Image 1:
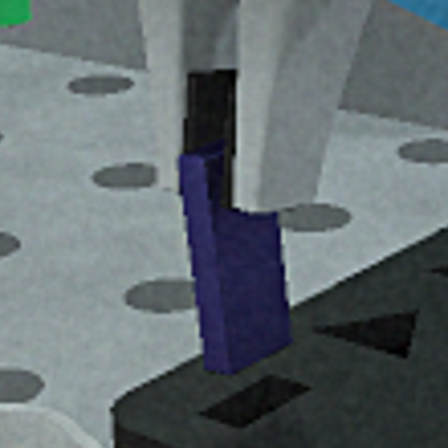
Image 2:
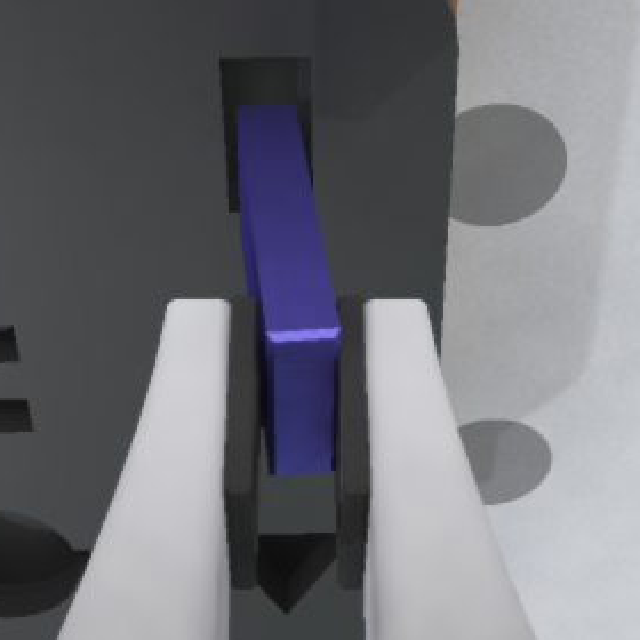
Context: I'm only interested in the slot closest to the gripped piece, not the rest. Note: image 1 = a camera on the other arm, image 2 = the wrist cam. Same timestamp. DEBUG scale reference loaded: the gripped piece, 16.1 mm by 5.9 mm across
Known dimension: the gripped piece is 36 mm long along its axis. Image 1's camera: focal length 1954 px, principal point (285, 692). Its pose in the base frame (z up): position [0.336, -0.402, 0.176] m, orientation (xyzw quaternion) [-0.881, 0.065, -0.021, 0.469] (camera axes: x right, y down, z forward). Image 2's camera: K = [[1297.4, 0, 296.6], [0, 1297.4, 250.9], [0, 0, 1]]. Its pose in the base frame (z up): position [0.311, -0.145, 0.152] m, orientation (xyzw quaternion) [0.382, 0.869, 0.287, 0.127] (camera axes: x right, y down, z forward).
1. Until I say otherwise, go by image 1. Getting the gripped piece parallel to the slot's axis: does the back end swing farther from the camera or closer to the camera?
Closer
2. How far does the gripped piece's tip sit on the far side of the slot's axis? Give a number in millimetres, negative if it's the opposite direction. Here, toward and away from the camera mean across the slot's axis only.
-0.9
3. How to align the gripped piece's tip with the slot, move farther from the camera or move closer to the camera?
Farther
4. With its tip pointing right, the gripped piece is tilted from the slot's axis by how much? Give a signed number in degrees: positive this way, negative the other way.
5
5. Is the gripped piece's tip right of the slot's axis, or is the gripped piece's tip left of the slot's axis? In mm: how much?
Left, 0.8 mm
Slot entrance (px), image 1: (255, 401)
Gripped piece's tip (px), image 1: (249, 358)
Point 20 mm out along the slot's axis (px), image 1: (251, 291)
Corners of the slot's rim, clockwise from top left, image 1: (196, 414), (270, 374), (313, 387), (240, 429)
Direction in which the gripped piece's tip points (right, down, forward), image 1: [0.11, 0.86, 0.50]
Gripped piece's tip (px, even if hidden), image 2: (266, 169)
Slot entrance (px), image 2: (268, 137)
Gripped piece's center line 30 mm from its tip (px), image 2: (295, 358)
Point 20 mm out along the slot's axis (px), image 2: (264, 245)
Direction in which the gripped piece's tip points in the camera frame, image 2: [-0.10, -0.59, 0.80]
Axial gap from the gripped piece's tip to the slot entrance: 8.4 mm
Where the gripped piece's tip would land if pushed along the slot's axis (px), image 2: (267, 128)
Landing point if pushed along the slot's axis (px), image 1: (251, 403)
